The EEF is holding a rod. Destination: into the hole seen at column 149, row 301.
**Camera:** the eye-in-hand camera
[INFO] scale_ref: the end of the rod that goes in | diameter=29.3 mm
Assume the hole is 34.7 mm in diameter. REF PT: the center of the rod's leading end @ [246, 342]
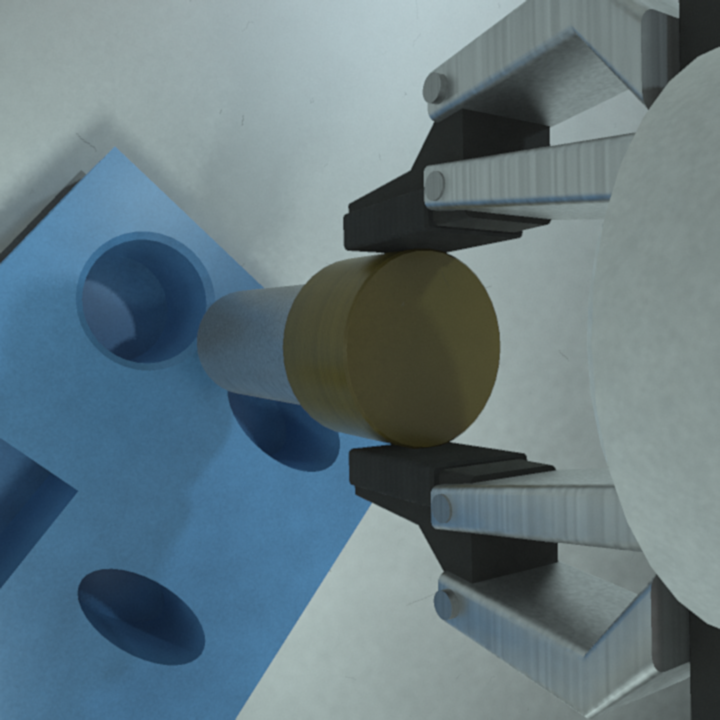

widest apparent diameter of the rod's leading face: 103 px
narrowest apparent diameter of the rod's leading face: 94 px
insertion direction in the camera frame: [-0.53, -0.01, 0.85]
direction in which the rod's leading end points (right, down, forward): [-0.55, -0.04, 0.83]
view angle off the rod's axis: 25°
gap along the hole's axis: 10.6 mm
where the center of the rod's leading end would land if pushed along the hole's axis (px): [231, 342]
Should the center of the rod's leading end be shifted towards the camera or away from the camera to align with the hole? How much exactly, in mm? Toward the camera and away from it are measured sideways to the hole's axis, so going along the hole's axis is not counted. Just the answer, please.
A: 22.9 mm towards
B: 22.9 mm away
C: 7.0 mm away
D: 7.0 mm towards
A
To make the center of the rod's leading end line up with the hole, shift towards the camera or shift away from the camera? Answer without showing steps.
towards
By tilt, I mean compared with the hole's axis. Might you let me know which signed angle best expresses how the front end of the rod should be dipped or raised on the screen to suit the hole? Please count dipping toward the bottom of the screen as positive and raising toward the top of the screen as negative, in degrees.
+2°
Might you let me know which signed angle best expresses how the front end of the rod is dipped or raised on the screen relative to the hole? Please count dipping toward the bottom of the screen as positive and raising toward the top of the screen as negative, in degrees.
-2°
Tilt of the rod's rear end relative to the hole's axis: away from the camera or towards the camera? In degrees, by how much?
away, 1°
